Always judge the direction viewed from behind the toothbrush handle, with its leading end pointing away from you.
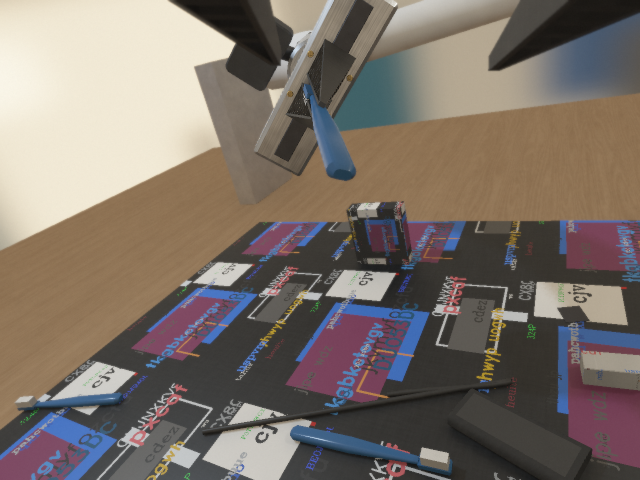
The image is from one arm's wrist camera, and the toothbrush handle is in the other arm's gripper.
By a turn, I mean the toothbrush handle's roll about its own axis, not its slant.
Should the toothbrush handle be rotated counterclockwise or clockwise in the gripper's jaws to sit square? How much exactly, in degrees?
14.9° counterclockwise
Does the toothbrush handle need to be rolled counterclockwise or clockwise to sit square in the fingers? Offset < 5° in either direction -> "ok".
Counterclockwise
